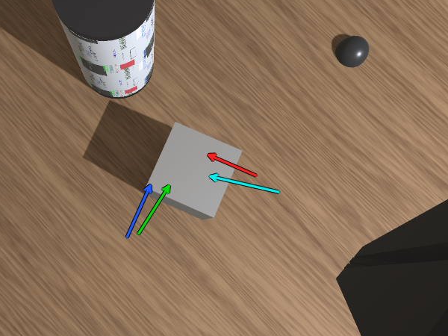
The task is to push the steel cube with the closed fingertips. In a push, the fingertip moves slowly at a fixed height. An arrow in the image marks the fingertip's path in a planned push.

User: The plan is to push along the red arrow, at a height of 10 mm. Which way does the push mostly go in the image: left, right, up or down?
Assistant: left

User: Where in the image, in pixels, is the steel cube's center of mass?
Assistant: (190, 175)

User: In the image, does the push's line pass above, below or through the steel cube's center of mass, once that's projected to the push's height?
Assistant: Above it

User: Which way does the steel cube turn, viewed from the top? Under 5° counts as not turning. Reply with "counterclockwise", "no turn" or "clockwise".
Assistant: counterclockwise
